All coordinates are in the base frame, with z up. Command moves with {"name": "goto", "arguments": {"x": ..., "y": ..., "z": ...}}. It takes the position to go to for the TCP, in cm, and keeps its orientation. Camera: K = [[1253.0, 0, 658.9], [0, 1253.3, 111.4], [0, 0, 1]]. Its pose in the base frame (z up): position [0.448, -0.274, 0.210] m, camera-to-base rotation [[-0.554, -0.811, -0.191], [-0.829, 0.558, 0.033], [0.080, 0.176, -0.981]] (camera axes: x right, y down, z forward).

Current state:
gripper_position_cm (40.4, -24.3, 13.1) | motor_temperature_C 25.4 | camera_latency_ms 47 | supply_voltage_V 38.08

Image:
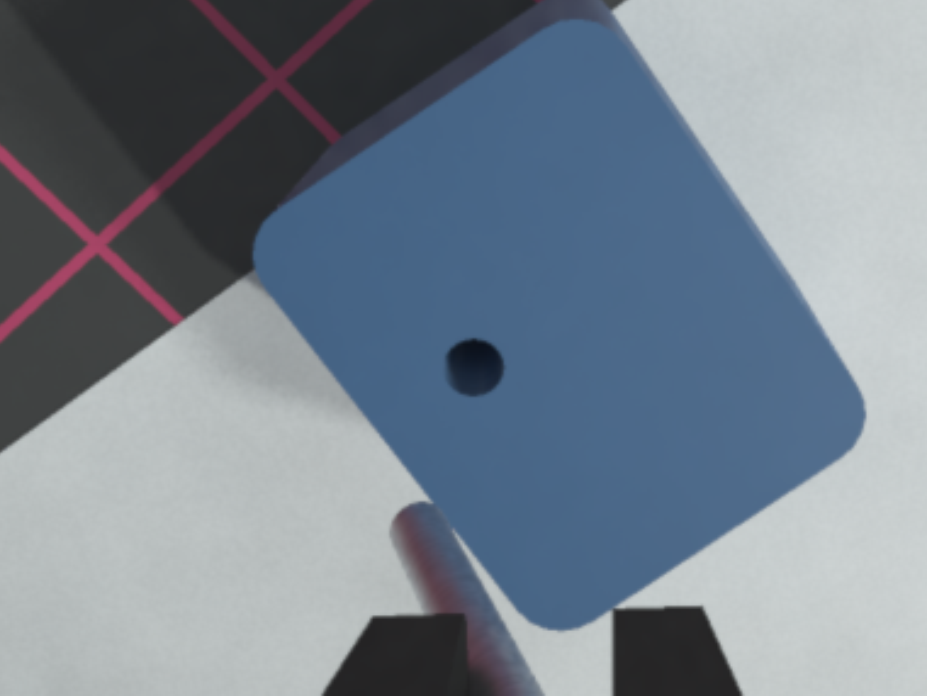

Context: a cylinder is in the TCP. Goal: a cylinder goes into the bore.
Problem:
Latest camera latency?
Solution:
47 ms
